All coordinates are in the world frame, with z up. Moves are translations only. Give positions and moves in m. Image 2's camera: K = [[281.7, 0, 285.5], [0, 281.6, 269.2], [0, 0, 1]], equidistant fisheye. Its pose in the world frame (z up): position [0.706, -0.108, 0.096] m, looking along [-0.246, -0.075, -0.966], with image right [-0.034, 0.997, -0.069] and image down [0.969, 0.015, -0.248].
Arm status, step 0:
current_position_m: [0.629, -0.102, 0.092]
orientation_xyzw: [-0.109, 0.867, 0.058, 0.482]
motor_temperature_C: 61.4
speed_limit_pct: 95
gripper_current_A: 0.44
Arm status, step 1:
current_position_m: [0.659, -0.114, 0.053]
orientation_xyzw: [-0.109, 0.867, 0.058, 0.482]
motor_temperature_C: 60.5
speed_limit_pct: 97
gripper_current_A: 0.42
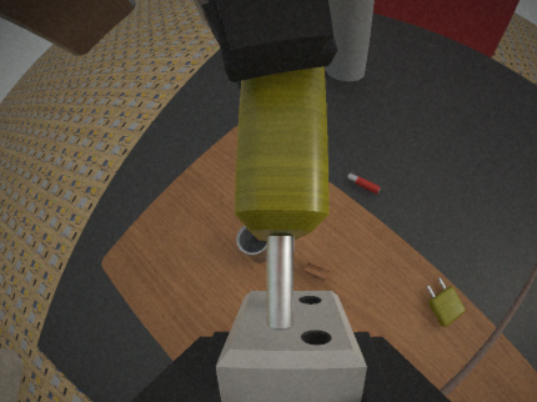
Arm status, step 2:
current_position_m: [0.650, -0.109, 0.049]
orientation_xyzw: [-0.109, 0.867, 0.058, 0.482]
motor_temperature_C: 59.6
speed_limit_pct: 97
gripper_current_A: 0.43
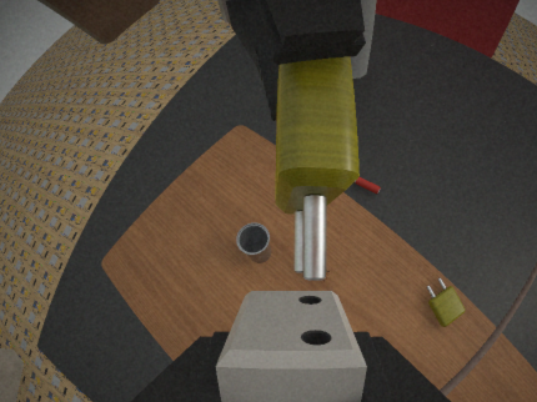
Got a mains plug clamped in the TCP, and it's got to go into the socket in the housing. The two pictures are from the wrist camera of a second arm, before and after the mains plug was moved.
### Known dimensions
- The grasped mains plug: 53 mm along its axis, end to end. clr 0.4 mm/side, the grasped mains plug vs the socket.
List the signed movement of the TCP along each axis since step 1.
[-0.009, 0.005, -0.004]
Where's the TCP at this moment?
[0.650, -0.109, 0.049]
